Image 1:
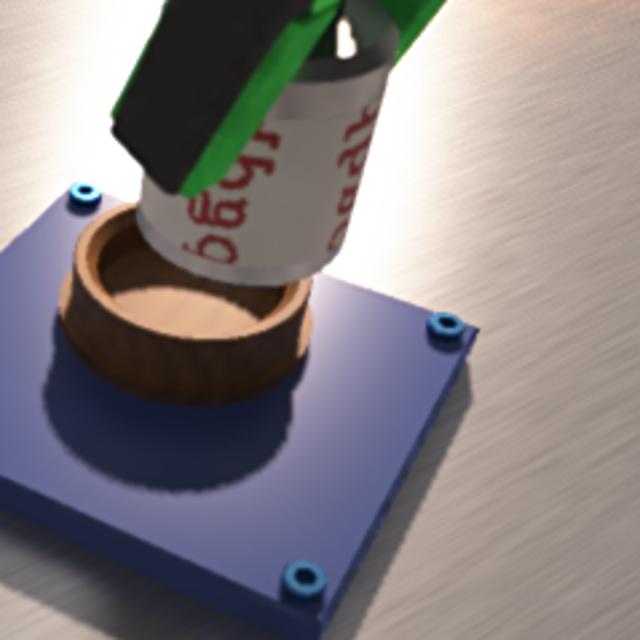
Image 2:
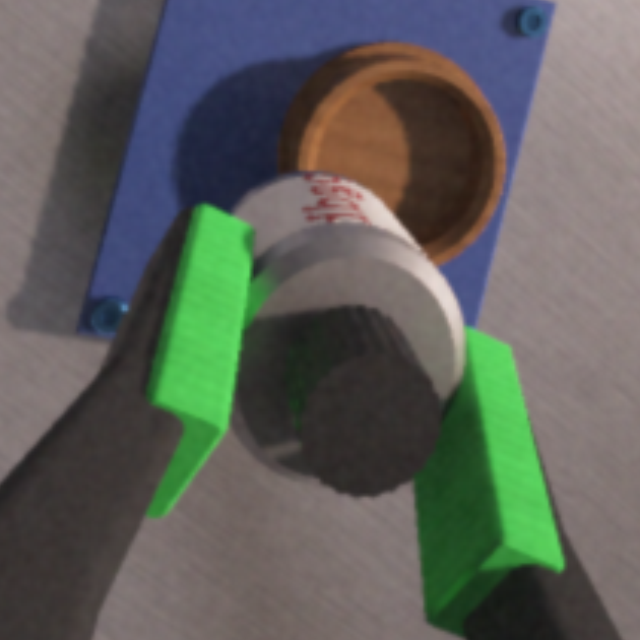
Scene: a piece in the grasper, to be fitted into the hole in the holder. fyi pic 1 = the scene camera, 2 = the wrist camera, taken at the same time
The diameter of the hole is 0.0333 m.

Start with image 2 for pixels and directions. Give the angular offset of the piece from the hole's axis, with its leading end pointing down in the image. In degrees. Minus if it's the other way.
0
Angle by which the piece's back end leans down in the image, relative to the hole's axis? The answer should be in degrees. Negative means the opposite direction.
0
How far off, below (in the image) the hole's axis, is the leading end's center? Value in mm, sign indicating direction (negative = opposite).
8.0
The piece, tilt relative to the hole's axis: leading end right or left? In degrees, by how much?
0°
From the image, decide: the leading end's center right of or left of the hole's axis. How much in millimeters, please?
Left, 22.5 mm
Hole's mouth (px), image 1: [193, 262]
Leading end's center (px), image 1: [239, 231]
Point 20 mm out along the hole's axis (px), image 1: [209, 161]
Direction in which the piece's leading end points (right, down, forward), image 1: [-0.06, 0.67, 0.74]
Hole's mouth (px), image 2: [403, 167]
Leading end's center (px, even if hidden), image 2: [305, 263]
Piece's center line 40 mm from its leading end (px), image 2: [360, 396]
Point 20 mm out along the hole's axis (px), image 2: [435, 198]
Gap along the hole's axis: 23.4 mm
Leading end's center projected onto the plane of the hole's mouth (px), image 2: [286, 216]
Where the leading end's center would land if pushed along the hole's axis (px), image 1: [216, 353]
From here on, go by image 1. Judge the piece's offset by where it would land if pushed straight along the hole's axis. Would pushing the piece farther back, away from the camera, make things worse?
No
